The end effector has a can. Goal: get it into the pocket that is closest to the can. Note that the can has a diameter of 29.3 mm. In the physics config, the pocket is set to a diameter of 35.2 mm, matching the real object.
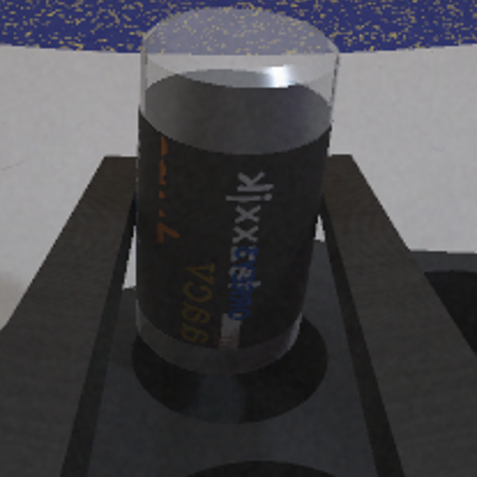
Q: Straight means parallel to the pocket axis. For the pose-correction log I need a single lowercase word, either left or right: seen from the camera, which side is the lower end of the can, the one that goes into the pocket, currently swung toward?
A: left

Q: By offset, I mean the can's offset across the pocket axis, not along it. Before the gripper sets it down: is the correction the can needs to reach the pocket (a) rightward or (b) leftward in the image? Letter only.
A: a

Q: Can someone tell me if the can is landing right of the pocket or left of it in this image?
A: It's landing left of it.

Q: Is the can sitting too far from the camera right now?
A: Yes

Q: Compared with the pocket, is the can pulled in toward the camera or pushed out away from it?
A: Pushed out
